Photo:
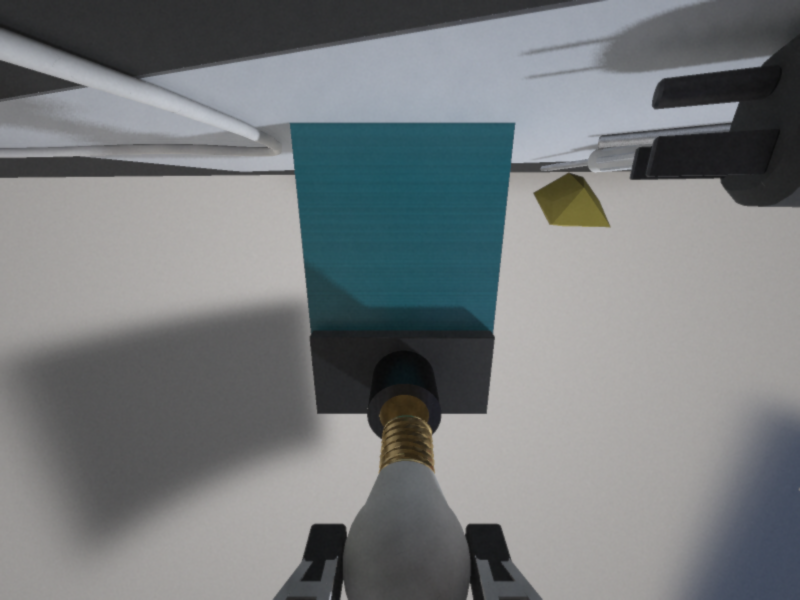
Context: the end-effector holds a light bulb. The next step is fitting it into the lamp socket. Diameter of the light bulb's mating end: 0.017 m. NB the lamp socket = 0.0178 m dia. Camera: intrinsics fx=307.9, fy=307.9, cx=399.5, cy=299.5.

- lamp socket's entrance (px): [404, 415]
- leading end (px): [407, 431]
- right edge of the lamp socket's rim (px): [428, 415]
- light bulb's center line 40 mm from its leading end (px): [406, 581]
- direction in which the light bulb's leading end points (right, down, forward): [0.03, -0.44, 0.90]
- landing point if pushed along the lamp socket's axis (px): [406, 417]
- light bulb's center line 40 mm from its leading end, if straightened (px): [411, 566]
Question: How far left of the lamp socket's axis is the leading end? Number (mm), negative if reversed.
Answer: -1
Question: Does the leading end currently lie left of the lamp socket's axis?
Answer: no
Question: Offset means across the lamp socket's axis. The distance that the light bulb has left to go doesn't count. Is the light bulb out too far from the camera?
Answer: Yes
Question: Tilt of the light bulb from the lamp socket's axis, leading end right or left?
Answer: right
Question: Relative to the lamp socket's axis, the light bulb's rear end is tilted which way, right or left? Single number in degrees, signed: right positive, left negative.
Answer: -1.7
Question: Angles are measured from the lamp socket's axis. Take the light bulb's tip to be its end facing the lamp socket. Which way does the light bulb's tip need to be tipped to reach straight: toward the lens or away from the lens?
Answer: Away from the lens, by 7.7°.
